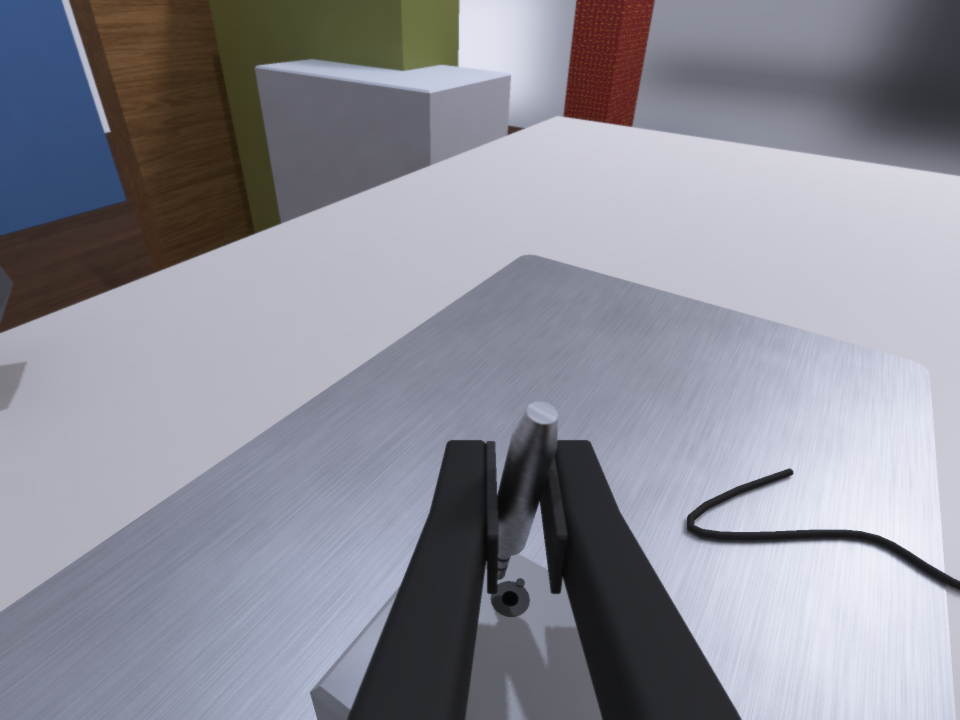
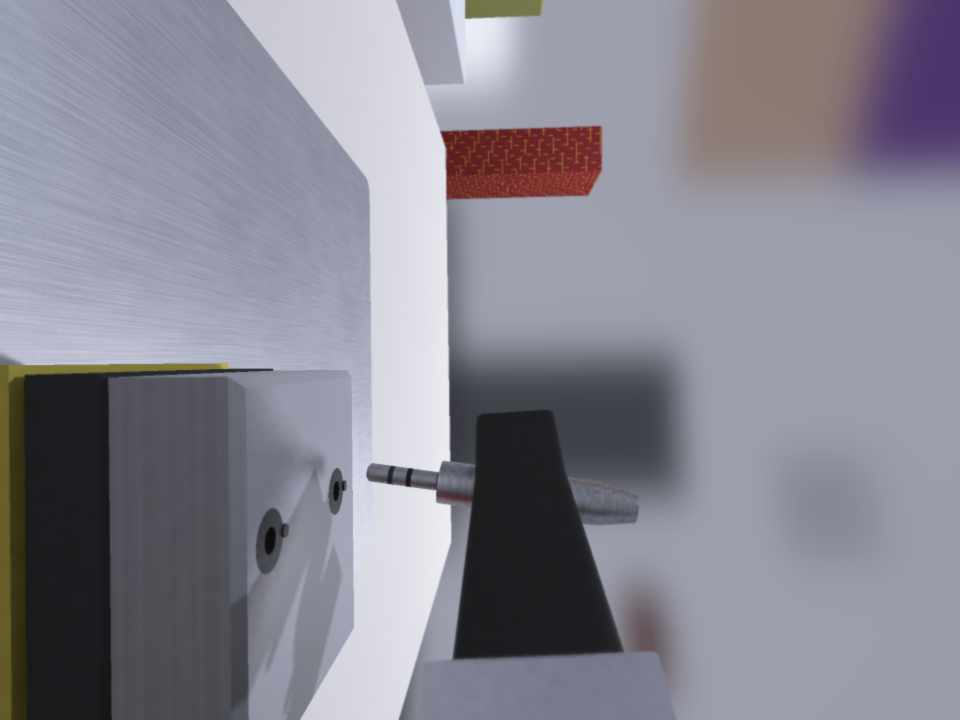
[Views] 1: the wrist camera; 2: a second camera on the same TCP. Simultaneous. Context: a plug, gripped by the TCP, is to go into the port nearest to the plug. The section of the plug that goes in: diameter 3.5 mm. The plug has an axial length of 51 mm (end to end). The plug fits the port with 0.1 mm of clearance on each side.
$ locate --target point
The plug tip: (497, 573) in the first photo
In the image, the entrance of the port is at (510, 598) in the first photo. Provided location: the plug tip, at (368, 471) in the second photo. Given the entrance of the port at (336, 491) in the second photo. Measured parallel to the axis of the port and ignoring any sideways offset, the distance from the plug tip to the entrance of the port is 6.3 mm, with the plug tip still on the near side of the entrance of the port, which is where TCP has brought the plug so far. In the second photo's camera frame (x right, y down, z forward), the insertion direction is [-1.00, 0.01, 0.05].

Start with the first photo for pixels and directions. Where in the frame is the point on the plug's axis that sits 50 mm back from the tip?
(541, 414)
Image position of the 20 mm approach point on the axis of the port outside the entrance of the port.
(516, 541)
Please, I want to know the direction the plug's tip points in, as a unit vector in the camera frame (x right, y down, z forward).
[-0.13, 0.76, 0.64]
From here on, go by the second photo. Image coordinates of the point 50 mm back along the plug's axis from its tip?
(632, 508)
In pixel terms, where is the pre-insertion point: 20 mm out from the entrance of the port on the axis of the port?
(439, 491)
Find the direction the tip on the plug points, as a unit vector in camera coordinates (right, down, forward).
[-0.99, -0.12, 0.09]
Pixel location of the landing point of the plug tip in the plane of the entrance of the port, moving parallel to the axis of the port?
(335, 471)
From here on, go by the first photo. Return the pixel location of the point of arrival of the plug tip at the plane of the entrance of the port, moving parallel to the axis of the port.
(495, 590)
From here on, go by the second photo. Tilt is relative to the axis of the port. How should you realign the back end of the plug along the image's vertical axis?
Tilt it up
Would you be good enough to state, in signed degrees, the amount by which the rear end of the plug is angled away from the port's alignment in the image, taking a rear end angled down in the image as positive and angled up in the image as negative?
+7.6°
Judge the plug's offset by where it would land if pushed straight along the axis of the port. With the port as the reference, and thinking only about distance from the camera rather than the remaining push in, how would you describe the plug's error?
Closer to the camera than the target
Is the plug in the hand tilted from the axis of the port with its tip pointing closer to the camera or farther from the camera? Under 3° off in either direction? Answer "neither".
neither
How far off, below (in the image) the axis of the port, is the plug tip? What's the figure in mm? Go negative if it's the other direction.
-4
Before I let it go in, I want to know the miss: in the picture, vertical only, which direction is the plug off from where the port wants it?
Up
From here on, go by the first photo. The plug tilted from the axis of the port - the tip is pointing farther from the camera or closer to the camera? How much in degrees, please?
Farther, 4.9°
